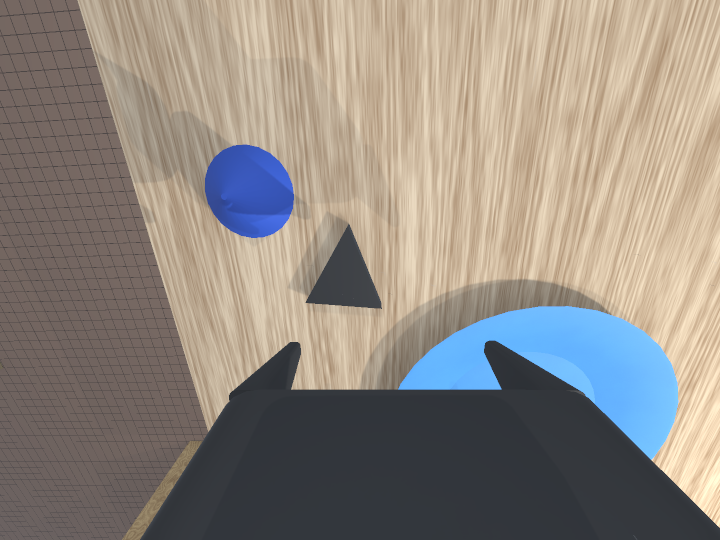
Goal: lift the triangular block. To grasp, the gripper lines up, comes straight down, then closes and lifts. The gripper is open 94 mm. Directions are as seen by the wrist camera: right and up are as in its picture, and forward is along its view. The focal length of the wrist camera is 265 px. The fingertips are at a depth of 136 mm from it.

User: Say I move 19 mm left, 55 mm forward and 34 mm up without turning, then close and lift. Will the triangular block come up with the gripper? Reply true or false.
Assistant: false

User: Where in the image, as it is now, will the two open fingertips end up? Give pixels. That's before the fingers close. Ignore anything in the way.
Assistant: (292, 279) and (422, 277)

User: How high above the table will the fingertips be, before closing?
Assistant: 16 mm

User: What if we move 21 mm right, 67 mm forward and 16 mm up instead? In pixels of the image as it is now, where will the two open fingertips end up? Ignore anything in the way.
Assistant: (347, 302) and (471, 300)

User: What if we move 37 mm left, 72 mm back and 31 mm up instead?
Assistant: (88, 309) and (468, 305)
